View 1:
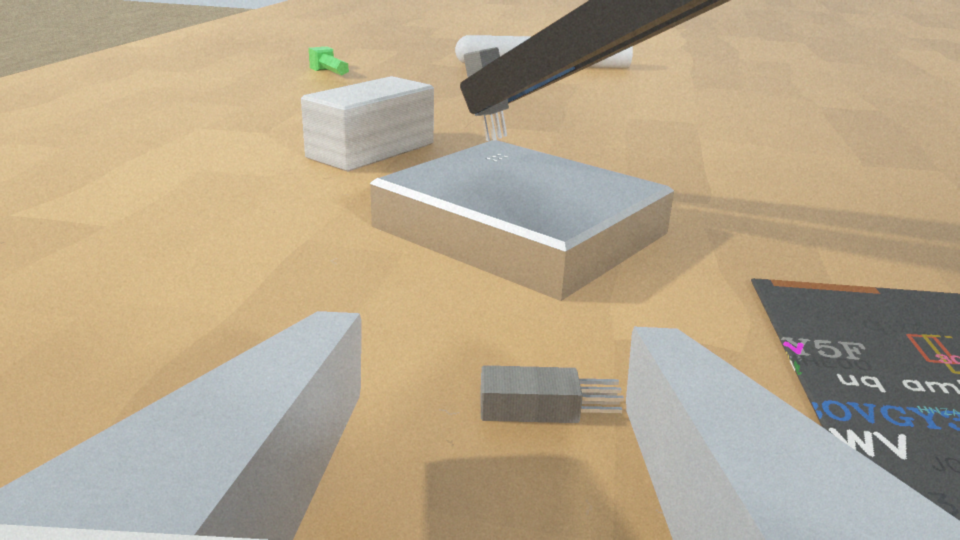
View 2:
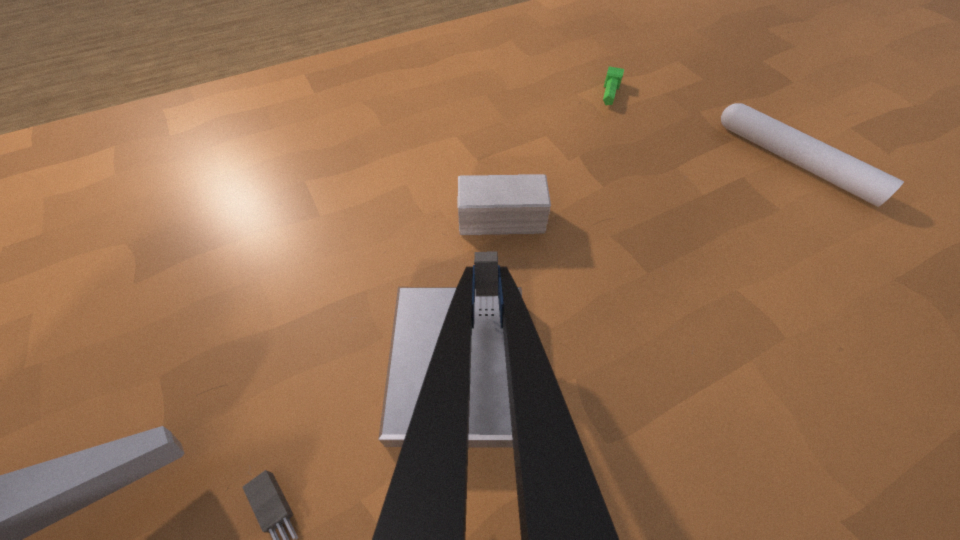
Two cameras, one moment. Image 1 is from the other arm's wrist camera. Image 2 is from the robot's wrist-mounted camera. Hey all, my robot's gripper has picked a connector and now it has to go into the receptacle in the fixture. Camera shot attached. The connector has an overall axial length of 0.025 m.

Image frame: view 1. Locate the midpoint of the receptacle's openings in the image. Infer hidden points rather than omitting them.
(496, 157)
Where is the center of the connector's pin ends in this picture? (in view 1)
(496, 138)
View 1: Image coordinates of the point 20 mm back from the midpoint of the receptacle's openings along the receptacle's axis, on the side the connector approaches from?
(499, 90)
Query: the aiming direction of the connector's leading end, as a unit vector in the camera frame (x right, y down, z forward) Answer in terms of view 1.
[0.19, 0.94, 0.30]
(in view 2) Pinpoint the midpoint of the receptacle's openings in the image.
(486, 311)
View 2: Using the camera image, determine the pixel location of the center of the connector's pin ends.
(486, 305)
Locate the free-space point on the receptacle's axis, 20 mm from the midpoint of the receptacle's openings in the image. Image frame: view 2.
(487, 286)
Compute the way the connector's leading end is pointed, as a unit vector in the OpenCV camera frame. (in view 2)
[0.02, 0.76, 0.65]
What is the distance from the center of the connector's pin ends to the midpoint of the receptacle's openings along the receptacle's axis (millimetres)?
6
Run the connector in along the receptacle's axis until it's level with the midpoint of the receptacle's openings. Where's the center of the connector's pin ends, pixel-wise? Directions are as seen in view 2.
(486, 311)
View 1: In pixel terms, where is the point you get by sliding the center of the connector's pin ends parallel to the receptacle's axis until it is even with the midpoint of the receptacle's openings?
(496, 157)
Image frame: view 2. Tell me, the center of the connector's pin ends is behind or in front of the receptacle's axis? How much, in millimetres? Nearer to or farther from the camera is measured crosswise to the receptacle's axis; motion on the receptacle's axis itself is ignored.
0 mm
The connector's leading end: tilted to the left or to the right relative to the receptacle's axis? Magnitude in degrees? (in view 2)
2° right
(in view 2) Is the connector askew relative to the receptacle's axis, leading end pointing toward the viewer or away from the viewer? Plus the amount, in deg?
15° toward
